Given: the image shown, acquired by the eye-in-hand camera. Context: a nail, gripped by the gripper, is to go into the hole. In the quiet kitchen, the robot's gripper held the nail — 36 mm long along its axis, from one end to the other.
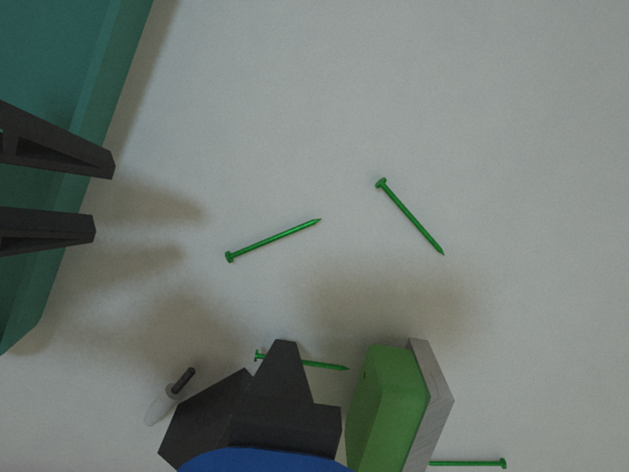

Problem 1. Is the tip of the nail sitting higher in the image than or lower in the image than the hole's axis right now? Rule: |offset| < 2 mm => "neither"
neither
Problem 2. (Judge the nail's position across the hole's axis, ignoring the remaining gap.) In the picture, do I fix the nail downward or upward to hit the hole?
Fix it downward in the picture.
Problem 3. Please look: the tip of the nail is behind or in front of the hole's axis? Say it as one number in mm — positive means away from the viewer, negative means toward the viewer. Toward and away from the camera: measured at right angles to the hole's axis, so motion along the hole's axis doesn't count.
-1.5
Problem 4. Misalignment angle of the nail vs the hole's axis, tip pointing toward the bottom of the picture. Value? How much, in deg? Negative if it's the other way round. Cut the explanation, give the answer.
-1
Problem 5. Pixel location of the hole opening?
[364, 375]
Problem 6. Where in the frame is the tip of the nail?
[349, 369]
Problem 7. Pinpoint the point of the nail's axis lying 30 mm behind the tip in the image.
[271, 357]
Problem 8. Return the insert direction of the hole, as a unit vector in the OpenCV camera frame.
[0.98, 0.18, 0.07]
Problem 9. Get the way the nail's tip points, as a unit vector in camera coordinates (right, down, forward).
[0.99, 0.16, 0.06]
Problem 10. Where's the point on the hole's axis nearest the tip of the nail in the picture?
[348, 373]
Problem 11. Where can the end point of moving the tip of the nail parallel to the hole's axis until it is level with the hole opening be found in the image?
[365, 371]
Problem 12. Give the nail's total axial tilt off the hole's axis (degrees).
1°
